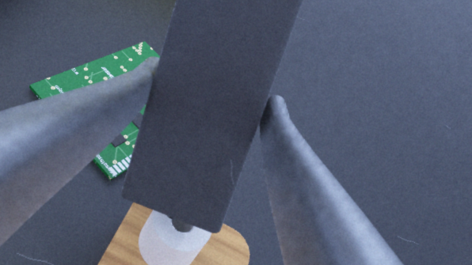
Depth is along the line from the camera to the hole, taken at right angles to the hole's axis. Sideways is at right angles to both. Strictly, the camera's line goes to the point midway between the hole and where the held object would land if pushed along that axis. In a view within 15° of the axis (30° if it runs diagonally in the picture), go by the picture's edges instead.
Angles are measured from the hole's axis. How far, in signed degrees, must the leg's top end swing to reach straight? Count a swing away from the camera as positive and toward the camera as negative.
-7°
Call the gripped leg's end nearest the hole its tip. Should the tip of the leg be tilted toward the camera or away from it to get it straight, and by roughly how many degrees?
Away from the camera, 7°
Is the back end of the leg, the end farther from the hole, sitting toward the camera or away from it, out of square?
Away from it
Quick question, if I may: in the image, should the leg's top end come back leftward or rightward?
It should come back 10° rightward.
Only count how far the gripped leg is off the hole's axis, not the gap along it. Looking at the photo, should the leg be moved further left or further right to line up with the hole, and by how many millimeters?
Further right, 3.4 mm
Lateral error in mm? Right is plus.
-3.4 mm
